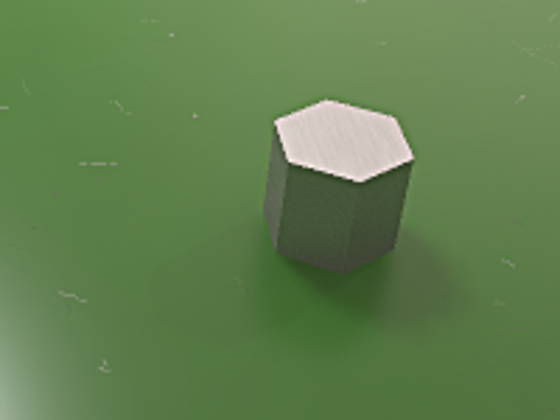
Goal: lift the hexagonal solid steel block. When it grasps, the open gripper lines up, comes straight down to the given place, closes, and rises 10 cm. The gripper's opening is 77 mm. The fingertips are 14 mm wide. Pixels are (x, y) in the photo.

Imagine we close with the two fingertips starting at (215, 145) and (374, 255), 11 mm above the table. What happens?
It's held firmly, and lifts cleanly.
